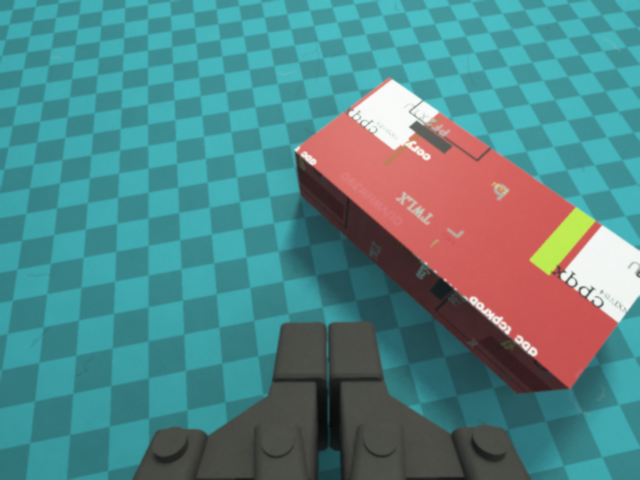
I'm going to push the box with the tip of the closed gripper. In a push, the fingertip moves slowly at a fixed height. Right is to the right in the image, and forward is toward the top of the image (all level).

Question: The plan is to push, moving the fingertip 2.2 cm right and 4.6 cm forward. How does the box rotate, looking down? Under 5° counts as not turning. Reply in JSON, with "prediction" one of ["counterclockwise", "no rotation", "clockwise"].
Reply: {"prediction": "clockwise"}

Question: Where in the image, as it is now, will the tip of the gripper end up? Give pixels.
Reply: (406, 181)

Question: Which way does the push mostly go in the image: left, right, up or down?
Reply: up

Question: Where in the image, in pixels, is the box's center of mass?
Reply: (448, 224)

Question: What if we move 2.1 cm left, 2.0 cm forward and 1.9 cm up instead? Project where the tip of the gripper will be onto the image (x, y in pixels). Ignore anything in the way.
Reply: (222, 240)
